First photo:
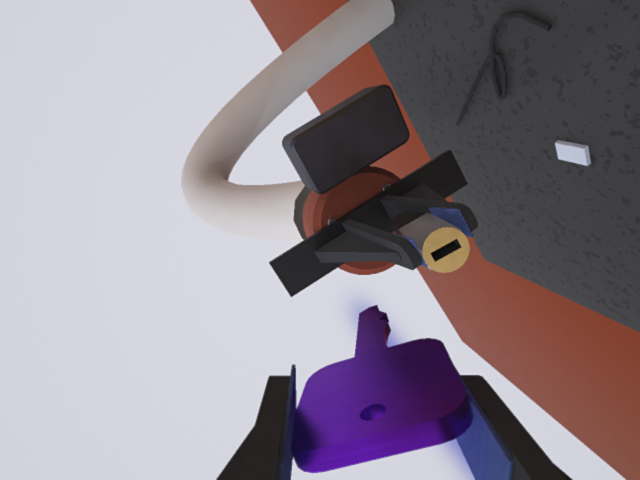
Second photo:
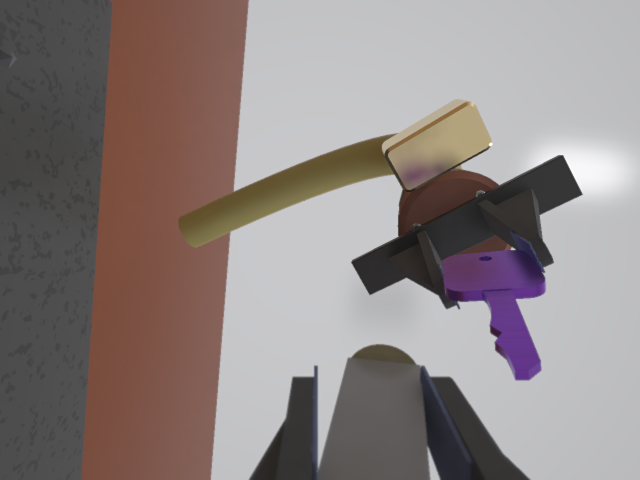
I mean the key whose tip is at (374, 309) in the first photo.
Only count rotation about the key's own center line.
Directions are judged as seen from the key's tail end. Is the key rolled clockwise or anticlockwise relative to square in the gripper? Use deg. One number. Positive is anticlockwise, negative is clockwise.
20
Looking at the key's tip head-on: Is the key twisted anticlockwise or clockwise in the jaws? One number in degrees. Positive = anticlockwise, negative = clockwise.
-20
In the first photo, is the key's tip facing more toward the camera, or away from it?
away
